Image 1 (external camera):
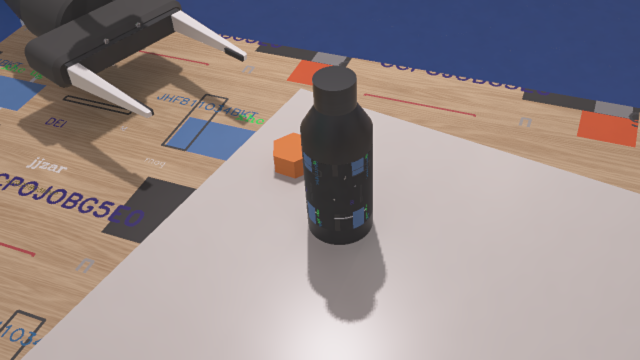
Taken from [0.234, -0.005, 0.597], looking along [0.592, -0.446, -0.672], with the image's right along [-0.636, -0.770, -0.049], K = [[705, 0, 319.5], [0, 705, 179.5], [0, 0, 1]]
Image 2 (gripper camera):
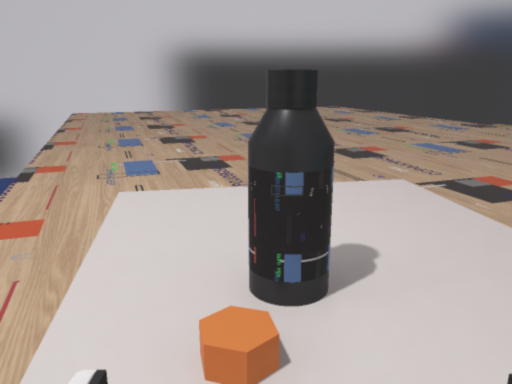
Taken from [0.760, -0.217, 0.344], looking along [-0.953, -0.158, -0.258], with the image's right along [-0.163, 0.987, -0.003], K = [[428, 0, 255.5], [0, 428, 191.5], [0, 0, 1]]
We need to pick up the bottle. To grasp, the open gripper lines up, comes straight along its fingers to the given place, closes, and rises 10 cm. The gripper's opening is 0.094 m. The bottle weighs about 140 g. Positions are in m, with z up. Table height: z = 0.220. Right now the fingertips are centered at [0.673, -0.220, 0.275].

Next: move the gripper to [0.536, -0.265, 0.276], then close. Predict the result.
A finger hits the bottle on the way in.

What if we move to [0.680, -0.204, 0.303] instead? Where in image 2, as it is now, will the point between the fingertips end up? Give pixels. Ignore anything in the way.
[388, 293]

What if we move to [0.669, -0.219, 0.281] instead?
[312, 347]

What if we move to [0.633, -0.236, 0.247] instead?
[262, 365]

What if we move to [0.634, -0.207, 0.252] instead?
[349, 362]

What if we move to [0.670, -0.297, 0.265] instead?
[26, 371]
